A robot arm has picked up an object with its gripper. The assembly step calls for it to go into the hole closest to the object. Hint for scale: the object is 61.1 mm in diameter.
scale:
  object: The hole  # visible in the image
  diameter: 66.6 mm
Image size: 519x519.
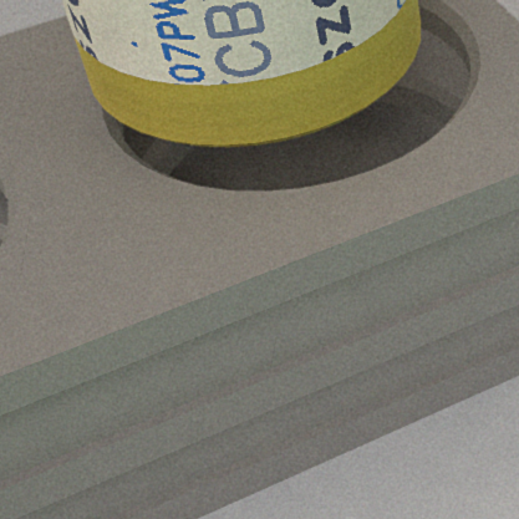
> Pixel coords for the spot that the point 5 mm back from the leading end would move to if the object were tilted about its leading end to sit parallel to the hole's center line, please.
(253, 30)

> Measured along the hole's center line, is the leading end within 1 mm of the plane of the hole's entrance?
No

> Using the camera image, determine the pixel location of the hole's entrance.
(292, 72)

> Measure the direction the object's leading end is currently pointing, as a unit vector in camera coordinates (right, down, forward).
[0.04, 0.71, 0.70]

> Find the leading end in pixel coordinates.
(258, 53)

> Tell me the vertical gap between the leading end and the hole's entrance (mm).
4.4 mm

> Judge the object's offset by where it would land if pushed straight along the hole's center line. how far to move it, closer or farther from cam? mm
closer, 1.5 mm

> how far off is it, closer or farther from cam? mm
farther, 1.5 mm
